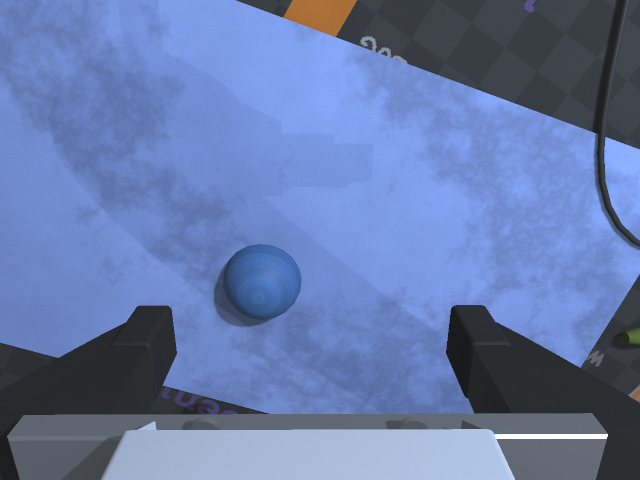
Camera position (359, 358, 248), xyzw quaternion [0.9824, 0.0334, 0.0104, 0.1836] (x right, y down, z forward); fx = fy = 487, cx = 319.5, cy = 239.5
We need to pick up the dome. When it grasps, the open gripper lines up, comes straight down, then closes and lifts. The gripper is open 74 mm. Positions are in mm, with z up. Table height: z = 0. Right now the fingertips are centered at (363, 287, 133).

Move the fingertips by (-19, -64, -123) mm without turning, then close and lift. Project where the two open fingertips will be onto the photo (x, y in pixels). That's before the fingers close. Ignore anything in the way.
(205, 309) and (339, 309)

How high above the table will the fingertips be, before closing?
11 mm

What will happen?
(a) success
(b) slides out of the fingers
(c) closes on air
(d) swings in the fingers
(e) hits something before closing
b

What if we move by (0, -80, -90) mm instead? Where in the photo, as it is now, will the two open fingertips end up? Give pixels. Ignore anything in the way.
(229, 372) and (376, 372)

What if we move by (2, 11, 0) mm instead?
(181, 296) and (462, 296)

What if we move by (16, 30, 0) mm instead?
(235, 232) and (531, 232)

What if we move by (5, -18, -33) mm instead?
(215, 325) and (428, 325)

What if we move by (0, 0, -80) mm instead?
(225, 229) and (400, 229)

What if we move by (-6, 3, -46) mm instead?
(192, 254) and (400, 254)

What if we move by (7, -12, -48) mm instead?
(230, 291) and (429, 291)

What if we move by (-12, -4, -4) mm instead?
(138, 331) and (401, 331)
